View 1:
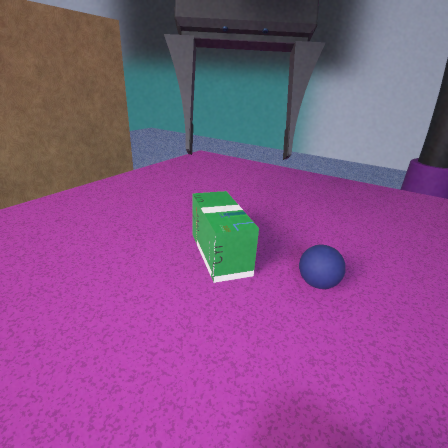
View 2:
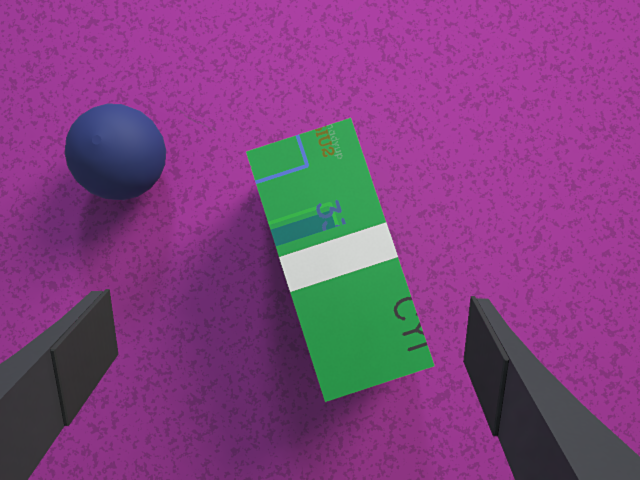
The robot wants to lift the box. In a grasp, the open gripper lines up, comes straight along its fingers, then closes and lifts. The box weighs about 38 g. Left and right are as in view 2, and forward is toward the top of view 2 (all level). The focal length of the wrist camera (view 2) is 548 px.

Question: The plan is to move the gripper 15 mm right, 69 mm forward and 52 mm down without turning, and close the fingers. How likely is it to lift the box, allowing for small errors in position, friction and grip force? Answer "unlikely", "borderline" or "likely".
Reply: borderline
